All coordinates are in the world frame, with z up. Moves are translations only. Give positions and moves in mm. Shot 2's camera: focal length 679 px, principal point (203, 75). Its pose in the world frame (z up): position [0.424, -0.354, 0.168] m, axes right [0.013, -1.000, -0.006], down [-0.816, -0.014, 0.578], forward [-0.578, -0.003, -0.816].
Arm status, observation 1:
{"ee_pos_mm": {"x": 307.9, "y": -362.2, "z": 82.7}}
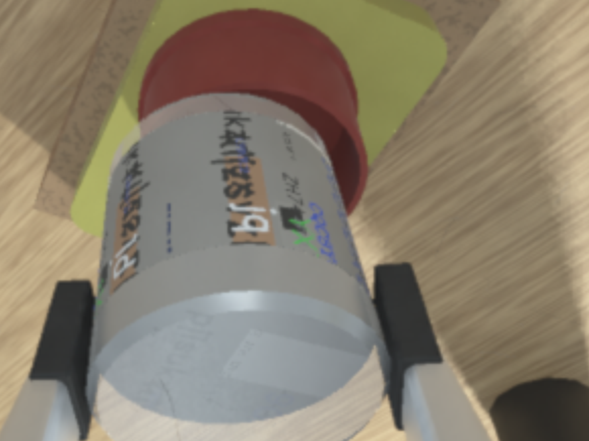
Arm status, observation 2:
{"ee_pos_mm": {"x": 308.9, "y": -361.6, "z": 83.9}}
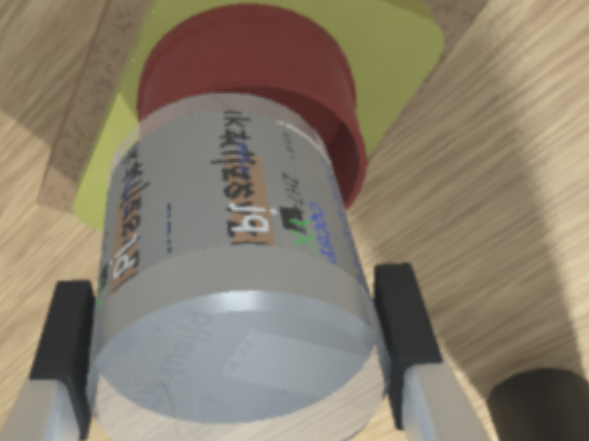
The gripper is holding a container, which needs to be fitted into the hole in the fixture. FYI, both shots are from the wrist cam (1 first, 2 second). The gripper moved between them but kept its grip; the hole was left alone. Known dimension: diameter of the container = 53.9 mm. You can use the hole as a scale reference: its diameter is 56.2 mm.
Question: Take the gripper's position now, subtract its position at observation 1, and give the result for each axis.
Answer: {"x": 1.0, "y": 0.6, "z": 1.2}
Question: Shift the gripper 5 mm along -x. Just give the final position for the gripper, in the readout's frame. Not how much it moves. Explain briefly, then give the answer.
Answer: Now at {"x": 308.9, "y": -361.6, "z": 83.9}
Move by {"x": -5.0, "y": 0.0, "z": 0.0}
x: 308.9 - 5.0 = 303.9
y: -361.6 + 0.0 = -361.6
z: 83.9 + 0.0 = 83.9
Answer: {"x": 303.9, "y": -361.6, "z": 83.9}
